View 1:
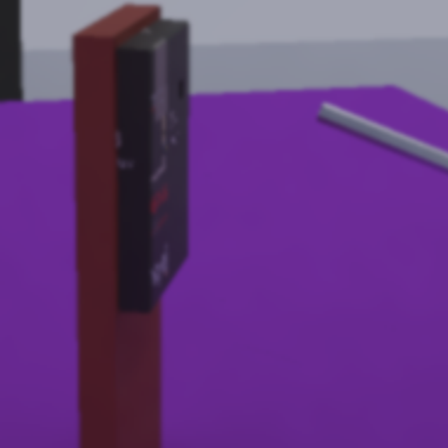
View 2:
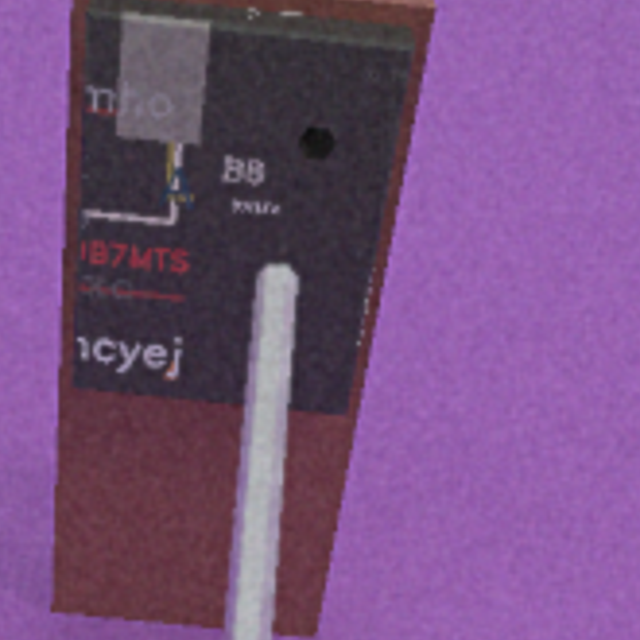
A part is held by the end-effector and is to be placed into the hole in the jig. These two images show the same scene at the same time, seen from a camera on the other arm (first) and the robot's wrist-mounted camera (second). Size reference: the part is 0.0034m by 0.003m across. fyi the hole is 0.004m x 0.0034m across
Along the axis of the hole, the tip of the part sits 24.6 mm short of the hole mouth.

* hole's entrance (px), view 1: [180, 89]
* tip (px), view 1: [319, 111]
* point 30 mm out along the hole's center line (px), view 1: [353, 98]
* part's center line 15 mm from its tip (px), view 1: [401, 145]
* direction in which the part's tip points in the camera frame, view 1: [-0.93, -0.38, -0.03]
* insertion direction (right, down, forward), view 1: [-1.00, -0.05, 0.05]
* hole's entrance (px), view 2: [317, 143]
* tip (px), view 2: [277, 275]
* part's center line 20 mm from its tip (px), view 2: [261, 466]
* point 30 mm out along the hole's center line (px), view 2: [323, 291]
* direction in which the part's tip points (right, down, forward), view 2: [0.09, -0.82, 0.56]
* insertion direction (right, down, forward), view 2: [0.04, -0.59, 0.81]
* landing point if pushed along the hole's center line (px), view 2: [278, 156]
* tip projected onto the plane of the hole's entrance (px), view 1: [176, 104]
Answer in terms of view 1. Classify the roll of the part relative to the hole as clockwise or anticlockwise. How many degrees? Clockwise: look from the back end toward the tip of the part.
Unclear from this view: somewhere between 11.0° clockwise and 17.0° anticlockwise. A closer look or another angle would help.
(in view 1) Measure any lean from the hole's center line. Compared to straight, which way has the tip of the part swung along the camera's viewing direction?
Toward the camera
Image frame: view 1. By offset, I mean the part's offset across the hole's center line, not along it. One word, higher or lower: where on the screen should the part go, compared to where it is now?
higher
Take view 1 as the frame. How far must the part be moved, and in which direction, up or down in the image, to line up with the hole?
3 mm up
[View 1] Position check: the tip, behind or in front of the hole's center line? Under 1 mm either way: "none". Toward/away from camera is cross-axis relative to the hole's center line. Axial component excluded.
in front
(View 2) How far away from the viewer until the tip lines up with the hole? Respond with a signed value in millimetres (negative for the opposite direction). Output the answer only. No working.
-1
